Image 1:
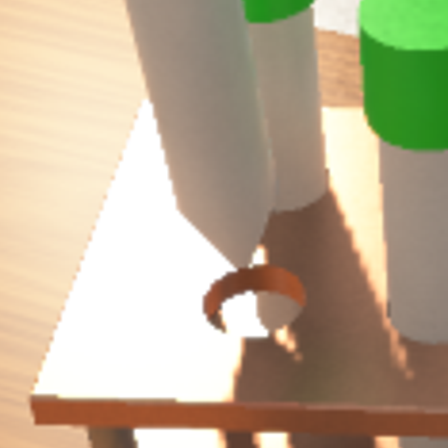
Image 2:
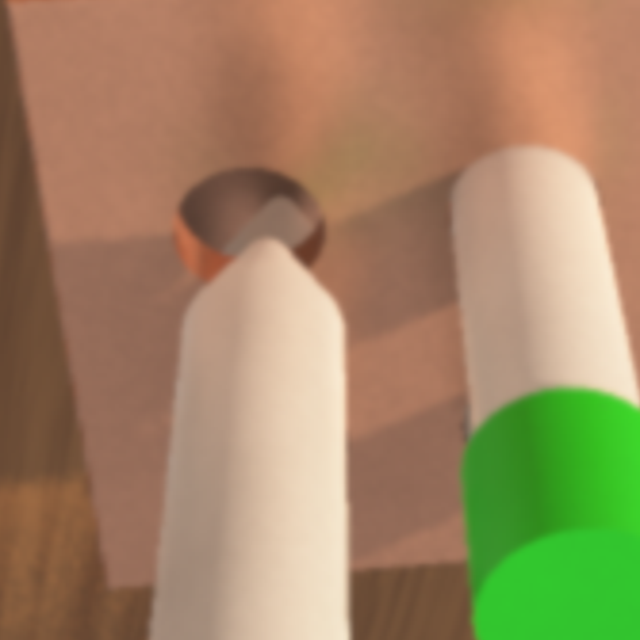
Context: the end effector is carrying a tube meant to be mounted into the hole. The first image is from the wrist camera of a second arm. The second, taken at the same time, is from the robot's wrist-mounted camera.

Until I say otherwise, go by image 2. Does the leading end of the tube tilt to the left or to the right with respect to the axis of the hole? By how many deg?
0 deg
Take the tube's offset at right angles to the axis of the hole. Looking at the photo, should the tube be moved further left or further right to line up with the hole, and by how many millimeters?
Further left, 1.3 mm
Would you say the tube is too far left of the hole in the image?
No
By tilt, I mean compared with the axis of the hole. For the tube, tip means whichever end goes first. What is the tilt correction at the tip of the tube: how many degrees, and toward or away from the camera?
3° toward the camera
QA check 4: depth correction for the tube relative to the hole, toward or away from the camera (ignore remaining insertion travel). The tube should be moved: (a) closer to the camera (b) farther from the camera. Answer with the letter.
b
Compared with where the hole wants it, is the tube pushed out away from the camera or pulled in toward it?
Pulled in
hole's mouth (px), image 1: [253, 300]
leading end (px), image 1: [241, 260]
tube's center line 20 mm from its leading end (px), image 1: [210, 118]
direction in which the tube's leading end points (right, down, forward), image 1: [0.03, 0.78, 0.62]
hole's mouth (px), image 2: [249, 231]
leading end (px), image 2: [266, 254]
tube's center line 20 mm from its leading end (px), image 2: [258, 429]
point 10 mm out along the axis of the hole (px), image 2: [245, 315]
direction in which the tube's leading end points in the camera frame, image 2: [-0.03, -0.39, 0.92]
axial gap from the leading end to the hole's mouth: 4.7 mm
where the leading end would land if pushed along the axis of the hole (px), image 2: [267, 216]
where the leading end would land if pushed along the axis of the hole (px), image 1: [245, 290]
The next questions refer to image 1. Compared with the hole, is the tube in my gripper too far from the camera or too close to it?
It's too far from the camera.
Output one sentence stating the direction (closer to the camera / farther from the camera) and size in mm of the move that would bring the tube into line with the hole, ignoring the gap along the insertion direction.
Move it 1.8 mm closer to the camera.
